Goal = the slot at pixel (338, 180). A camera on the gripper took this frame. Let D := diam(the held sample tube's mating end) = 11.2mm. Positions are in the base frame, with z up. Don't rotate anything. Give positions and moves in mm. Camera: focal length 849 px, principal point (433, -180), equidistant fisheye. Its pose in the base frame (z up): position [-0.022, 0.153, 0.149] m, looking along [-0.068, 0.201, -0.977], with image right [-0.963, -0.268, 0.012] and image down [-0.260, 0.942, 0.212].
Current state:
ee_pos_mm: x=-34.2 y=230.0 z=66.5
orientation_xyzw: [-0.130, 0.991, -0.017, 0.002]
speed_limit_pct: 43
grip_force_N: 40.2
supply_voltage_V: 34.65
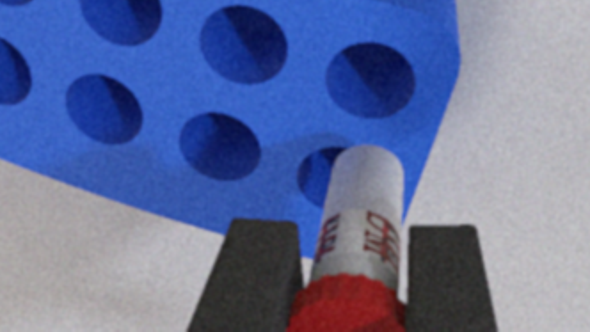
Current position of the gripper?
x=-34.2 y=230.0 z=66.5
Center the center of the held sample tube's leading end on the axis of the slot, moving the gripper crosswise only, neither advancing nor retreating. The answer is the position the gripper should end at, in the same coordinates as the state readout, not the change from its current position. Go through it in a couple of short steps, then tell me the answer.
Now at x=-34.2 y=230.0 z=66.5
Move by x=3.4 y=10.0 z=0.0
x: -34.2 + 3.4 = -30.8
y: 230.0 + 10.0 = 240.0
z: 66.5 + 0.0 = 66.5
=> x=-30.8 y=240.0 z=66.5
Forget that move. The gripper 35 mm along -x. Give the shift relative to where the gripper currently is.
x=-35.0 y=0.0 z=0.0
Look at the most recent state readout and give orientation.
[-0.130, 0.991, -0.017, 0.002]
